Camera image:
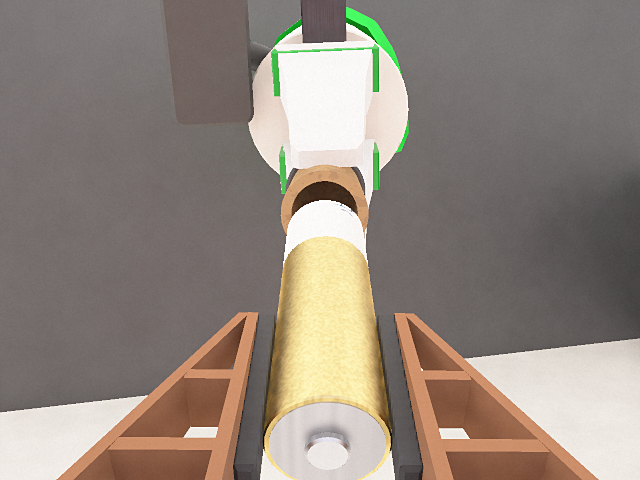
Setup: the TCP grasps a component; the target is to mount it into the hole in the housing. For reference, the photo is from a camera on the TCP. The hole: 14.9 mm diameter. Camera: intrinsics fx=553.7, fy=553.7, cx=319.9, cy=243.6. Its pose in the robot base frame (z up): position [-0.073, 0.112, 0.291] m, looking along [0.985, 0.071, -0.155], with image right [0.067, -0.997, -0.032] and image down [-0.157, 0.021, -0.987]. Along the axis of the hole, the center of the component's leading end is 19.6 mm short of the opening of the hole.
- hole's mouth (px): [324, 214]
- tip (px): [325, 234]
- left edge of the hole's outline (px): [291, 214]
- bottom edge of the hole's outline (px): [324, 246]
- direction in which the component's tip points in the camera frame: [0.00, -0.48, 0.88]
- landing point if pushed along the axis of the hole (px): [325, 214]
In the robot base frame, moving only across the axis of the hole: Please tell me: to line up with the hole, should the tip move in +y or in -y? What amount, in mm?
0 mm
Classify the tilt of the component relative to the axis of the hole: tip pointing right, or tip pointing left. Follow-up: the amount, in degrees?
left, 1 degree
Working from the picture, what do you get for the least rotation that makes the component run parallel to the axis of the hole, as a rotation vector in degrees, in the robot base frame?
[-1, 15, 0]
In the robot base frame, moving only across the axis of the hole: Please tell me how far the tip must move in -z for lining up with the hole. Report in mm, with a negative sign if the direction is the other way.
0
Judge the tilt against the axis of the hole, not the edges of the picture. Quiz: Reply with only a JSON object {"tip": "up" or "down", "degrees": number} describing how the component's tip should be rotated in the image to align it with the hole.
{"tip": "down", "degrees": 15}
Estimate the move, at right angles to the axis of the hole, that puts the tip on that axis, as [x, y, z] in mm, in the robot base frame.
[0.0, 0.3, 0.0]
